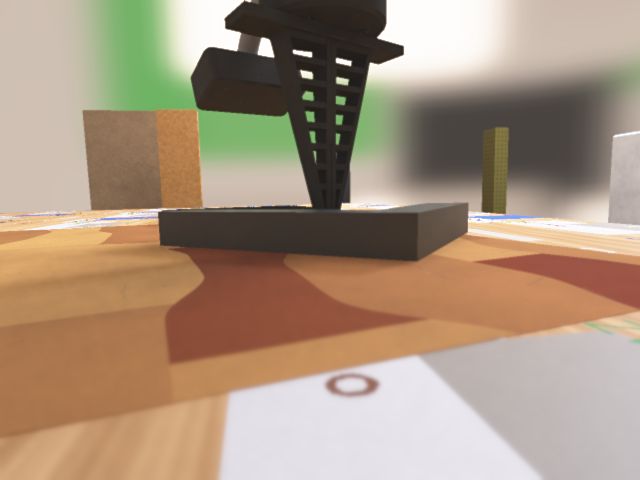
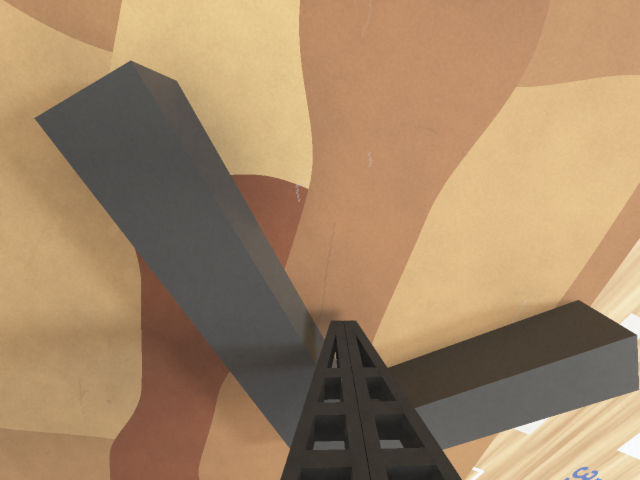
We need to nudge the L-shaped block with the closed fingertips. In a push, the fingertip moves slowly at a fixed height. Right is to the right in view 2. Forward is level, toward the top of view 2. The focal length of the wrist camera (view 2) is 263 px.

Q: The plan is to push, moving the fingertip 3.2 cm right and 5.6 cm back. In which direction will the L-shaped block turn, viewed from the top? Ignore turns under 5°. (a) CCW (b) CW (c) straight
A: c

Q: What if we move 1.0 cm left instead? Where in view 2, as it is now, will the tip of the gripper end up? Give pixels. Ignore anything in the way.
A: (316, 328)
